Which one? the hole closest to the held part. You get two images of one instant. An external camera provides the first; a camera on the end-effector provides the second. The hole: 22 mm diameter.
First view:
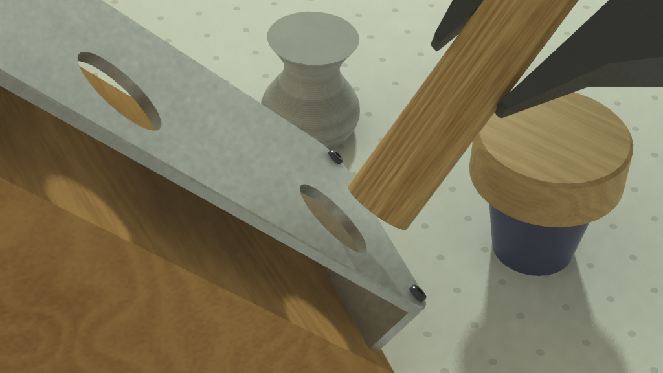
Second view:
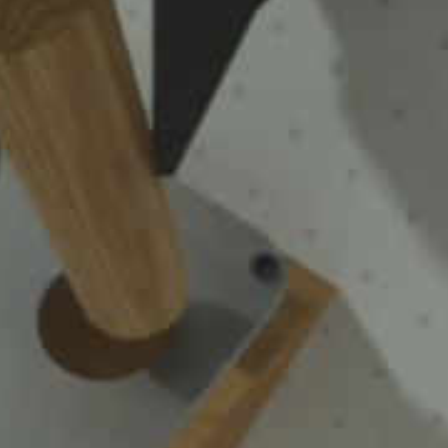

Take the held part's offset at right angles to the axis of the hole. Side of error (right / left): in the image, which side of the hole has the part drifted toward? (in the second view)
Right

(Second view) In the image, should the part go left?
Yes

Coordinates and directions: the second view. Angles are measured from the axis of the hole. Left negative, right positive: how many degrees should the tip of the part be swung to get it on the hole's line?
-9°

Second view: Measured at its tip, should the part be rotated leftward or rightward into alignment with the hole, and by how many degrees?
Leftward, 9°
